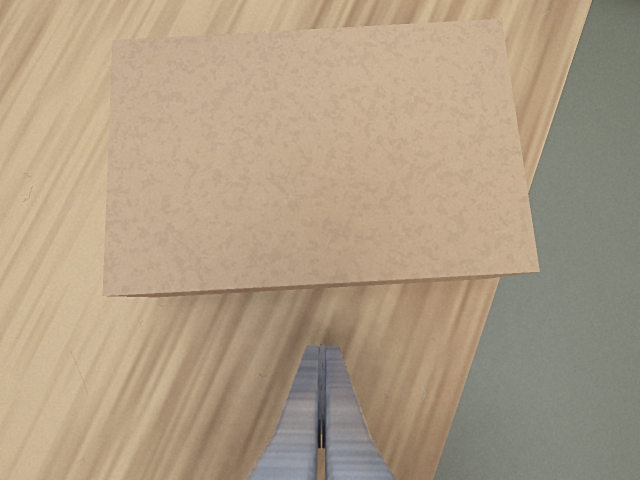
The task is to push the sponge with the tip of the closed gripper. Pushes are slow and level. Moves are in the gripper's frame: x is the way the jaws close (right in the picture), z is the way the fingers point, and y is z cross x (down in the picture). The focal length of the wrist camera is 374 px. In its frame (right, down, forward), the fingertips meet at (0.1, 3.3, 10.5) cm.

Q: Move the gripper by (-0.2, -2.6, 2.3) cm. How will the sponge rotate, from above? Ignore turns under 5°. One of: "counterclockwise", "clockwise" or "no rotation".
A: no rotation

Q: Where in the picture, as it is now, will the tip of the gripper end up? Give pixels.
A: (316, 236)

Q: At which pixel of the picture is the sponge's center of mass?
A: (315, 169)
